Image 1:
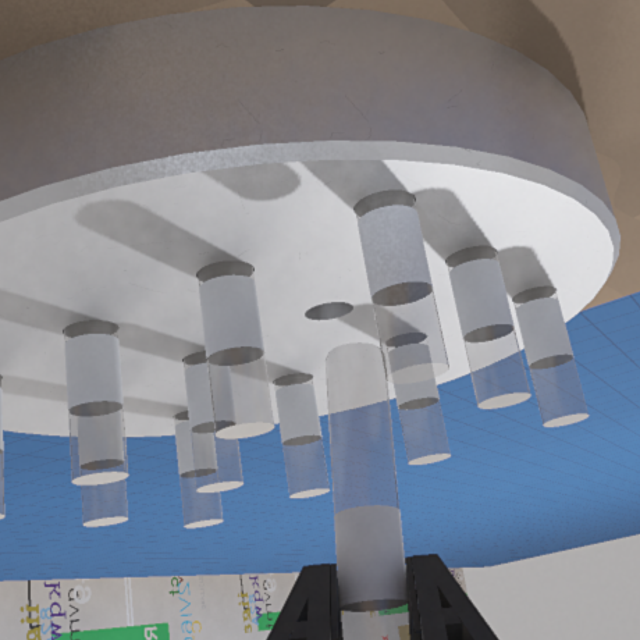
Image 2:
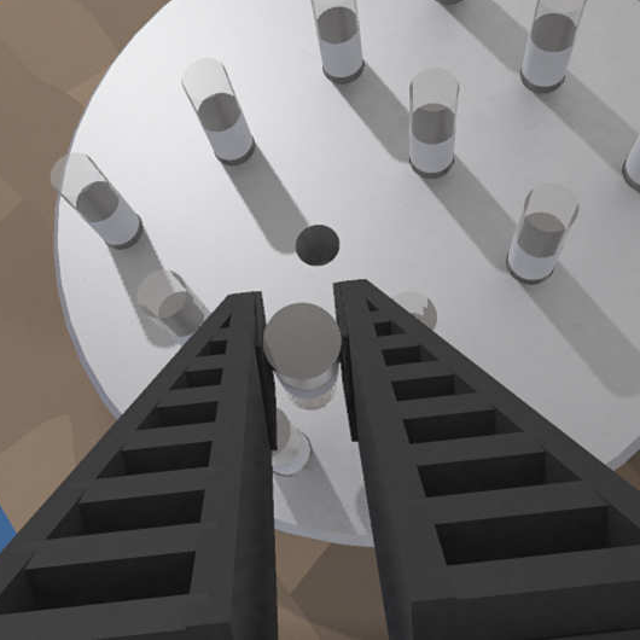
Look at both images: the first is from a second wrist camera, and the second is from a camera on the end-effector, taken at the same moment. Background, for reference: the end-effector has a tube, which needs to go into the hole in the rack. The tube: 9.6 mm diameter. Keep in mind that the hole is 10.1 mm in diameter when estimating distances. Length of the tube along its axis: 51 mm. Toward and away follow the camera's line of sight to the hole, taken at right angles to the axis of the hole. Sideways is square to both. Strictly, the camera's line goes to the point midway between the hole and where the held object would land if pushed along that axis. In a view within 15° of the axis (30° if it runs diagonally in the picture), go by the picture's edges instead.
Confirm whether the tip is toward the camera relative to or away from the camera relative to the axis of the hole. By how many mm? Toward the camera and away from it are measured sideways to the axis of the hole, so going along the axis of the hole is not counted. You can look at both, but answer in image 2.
toward, 34.3 mm
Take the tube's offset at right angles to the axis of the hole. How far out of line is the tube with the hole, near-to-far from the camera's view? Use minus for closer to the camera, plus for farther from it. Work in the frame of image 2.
-34.3 mm
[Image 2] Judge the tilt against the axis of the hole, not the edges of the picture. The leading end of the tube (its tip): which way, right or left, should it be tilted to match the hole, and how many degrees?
Right, 3°
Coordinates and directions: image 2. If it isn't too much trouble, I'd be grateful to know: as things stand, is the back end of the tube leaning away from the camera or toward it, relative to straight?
Toward
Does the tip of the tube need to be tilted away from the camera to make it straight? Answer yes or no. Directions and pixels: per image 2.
no
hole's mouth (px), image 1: [329, 311]
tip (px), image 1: [354, 353]
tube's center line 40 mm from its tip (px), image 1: [375, 617]
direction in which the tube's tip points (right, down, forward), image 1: [-0.09, -0.88, 0.47]
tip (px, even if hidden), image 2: [311, 384]
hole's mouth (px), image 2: [317, 245]
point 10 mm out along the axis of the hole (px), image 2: [312, 227]
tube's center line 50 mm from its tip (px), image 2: [302, 342]
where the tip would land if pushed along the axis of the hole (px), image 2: [323, 405]
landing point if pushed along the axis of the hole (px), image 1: [334, 235]
